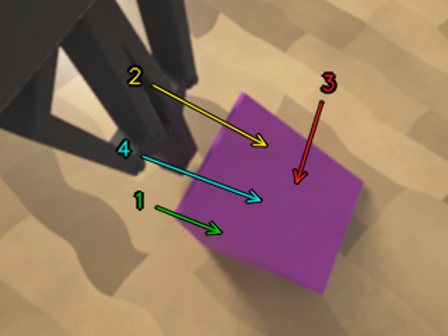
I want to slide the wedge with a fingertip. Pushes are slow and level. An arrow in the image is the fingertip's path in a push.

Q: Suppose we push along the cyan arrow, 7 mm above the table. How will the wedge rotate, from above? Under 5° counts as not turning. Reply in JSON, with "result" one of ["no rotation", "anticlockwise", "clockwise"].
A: {"result": "no rotation"}
